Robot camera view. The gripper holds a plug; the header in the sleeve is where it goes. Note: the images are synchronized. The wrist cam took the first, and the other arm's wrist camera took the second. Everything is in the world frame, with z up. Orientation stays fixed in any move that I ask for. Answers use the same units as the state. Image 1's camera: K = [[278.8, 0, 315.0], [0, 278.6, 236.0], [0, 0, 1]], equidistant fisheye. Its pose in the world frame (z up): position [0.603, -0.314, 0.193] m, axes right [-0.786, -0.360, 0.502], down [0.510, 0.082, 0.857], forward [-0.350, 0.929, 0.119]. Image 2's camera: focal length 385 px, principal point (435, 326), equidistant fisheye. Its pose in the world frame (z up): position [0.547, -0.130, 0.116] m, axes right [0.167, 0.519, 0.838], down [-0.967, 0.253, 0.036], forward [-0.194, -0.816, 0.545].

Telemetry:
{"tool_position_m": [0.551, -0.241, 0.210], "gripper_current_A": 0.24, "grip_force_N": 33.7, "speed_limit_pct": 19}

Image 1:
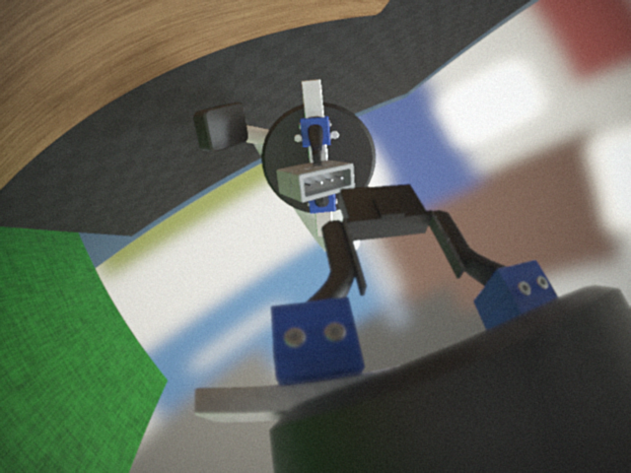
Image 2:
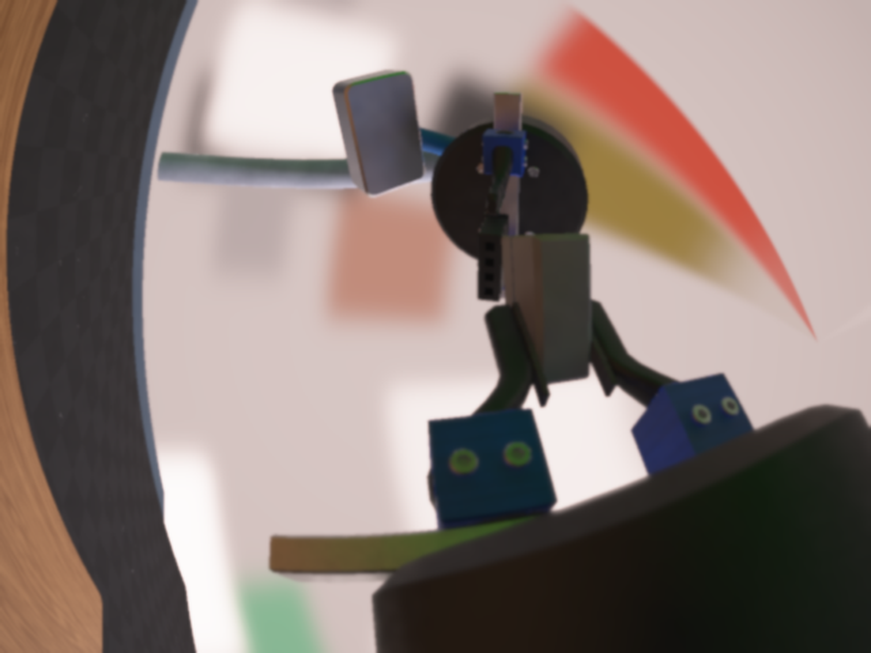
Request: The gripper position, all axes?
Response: [0.551, -0.241, 0.210]
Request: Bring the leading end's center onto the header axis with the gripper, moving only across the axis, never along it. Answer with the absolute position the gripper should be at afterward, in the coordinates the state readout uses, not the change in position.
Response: [0.547, -0.240, 0.212]
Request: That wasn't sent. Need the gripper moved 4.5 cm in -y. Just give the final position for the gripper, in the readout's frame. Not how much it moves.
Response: [0.551, -0.286, 0.210]
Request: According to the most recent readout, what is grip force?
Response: 33.7 N
